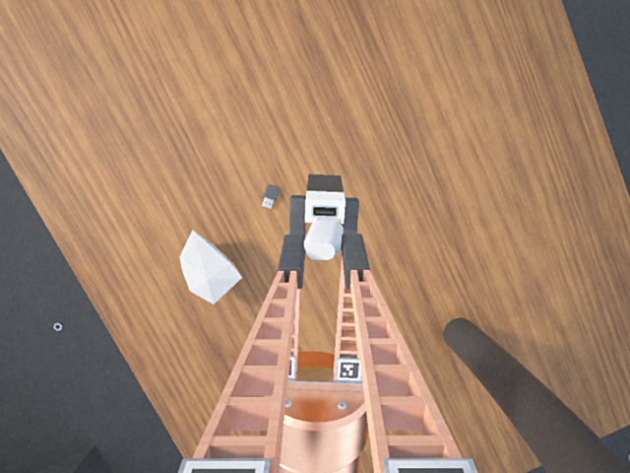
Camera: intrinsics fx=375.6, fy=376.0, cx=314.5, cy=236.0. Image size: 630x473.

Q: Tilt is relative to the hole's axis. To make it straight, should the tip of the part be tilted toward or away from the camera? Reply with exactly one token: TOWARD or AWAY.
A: TOWARD

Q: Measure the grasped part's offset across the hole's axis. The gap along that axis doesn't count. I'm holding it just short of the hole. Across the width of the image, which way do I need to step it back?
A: To the left.

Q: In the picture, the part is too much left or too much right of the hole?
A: Too much right

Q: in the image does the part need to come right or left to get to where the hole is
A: left

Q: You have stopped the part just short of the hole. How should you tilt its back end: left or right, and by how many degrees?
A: Right, 6°

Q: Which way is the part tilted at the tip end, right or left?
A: Right

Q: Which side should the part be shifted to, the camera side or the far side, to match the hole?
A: The camera side, 0.9 mm.

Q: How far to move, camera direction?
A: 0.9 mm toward the camera.
